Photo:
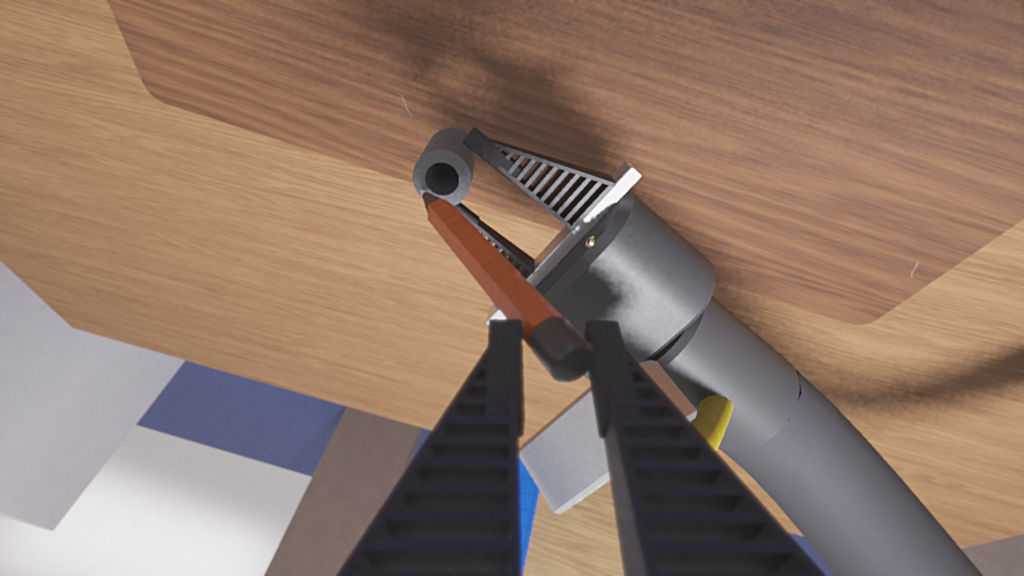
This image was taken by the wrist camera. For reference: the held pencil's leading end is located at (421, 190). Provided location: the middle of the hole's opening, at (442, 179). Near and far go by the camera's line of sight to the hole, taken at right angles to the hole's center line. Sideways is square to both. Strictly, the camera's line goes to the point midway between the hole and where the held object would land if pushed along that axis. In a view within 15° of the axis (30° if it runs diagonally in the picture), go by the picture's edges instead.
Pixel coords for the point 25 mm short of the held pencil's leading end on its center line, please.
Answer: (441, 213)

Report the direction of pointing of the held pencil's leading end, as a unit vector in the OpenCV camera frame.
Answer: [-0.42, -0.47, 0.78]

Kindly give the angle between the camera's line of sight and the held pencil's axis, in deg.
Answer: 24°

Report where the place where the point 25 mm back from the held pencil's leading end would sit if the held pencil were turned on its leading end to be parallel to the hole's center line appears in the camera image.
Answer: (410, 213)

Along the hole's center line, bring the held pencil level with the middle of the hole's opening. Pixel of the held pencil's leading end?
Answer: (422, 190)

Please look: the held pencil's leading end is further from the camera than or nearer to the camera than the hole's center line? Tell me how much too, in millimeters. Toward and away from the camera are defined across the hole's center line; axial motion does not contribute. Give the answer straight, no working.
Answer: Further, 7.6 mm

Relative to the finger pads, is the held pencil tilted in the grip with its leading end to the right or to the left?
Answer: Left

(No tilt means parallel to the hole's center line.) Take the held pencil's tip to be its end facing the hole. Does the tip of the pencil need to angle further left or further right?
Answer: Further right

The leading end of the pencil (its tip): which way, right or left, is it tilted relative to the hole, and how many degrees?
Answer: Left, 22°
